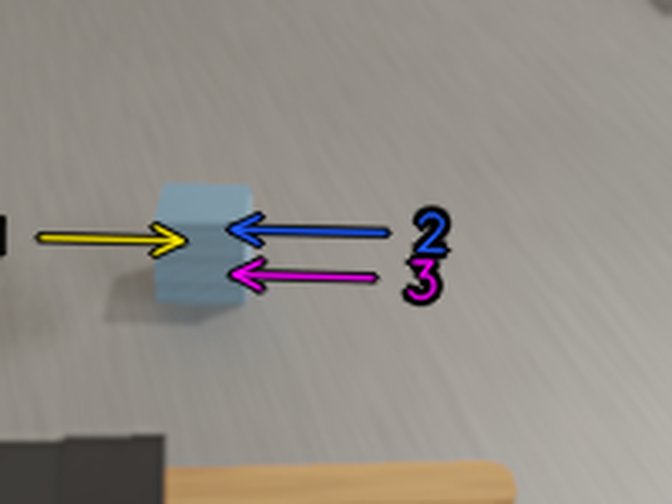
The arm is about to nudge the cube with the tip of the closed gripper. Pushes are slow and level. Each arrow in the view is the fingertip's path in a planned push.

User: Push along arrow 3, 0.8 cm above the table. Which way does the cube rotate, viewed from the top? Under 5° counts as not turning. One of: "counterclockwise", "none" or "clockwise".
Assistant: clockwise
